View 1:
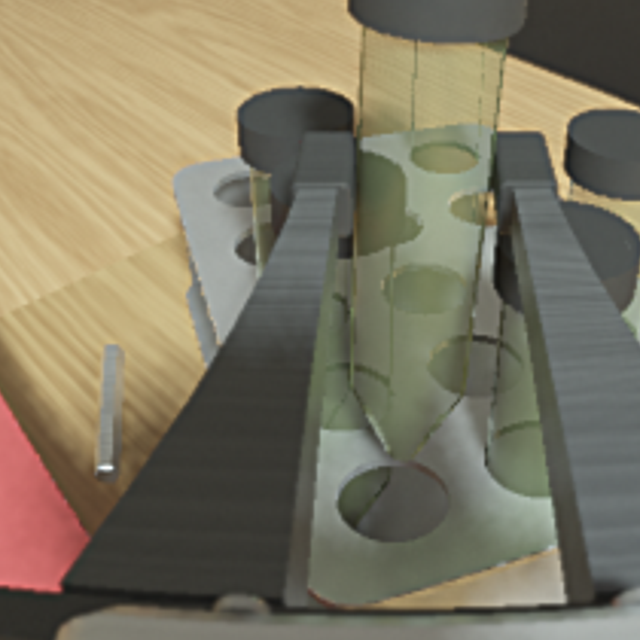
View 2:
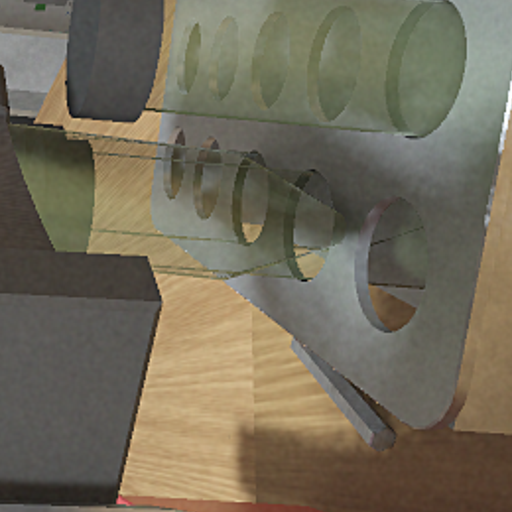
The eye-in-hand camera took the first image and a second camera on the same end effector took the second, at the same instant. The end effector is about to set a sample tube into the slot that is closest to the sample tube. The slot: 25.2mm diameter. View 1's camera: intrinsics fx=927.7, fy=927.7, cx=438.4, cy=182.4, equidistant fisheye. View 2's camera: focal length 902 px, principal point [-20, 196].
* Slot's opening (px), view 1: [392, 498]
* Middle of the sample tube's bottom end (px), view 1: [402, 451]
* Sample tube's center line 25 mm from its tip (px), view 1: [408, 368]
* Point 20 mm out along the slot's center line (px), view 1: [393, 436]
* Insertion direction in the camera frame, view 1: [-0.04, 0.87, 0.50]
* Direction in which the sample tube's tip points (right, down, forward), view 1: [-0.08, 0.87, 0.49]
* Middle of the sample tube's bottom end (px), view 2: [338, 229]
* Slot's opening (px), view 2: [388, 264]
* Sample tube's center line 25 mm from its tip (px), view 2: [211, 214]
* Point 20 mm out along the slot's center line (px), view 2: [283, 255]
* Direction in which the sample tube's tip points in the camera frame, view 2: [0.99, 0.12, 0.10]
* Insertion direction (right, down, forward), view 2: [0.99, 0.09, 0.08]
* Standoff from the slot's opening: 7 mm
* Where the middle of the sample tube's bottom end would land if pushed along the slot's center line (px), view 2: [375, 232]
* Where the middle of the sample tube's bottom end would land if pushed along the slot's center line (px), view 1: [402, 474]
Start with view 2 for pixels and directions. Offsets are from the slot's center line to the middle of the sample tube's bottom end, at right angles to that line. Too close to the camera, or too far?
Too far.
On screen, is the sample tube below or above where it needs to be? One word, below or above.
above
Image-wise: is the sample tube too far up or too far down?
Too far up
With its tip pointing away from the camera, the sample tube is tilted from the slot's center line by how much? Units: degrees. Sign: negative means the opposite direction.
1
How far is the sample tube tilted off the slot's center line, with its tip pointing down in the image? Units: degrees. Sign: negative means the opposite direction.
2
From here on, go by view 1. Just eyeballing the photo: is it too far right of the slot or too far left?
It's too far right.
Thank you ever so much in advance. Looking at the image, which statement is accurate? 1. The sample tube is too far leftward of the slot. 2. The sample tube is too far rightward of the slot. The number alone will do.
2
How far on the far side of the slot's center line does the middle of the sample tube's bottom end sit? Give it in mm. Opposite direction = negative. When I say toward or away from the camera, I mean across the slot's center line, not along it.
8
